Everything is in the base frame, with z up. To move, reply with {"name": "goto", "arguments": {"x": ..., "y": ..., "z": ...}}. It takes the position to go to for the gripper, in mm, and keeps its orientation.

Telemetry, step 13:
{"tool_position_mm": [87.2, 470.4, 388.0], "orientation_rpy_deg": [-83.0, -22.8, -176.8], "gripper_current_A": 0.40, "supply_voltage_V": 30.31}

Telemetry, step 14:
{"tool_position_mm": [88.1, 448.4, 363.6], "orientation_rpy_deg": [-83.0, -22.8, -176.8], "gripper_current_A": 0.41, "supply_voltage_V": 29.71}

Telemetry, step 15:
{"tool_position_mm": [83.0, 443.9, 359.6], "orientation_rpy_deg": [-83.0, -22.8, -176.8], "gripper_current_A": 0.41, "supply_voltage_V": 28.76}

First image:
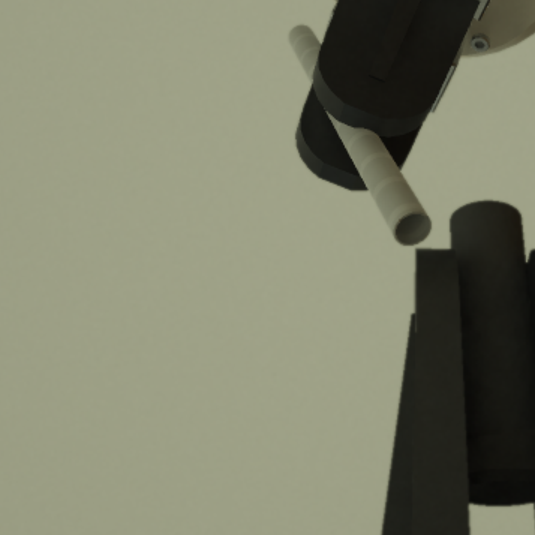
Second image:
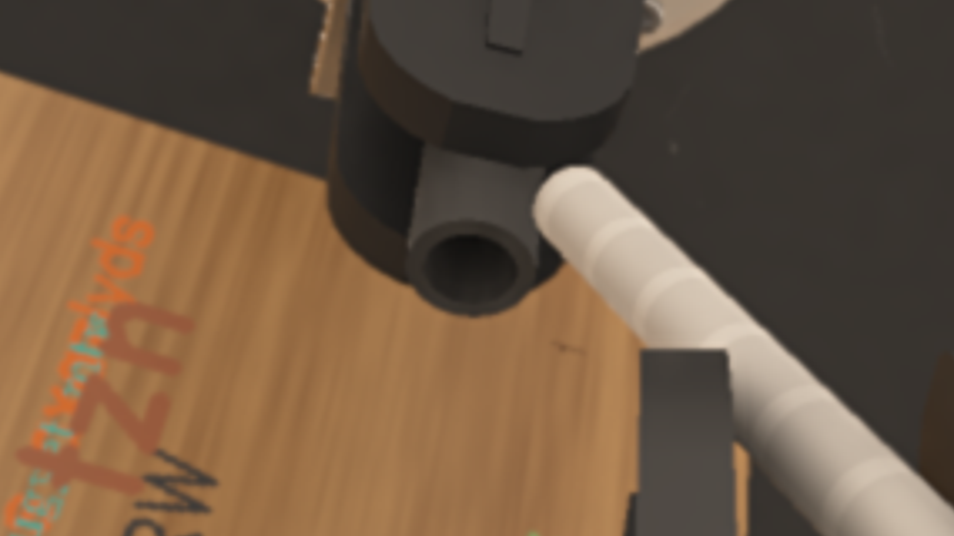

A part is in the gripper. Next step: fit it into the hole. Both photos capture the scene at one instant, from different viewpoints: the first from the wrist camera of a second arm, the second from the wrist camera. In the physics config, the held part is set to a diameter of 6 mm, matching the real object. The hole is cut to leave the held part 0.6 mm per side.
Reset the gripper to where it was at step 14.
{"name": "goto", "arguments": {"x": 88.1, "y": 448.4, "z": 363.6}}

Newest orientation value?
[-83.0, -22.8, -176.8]
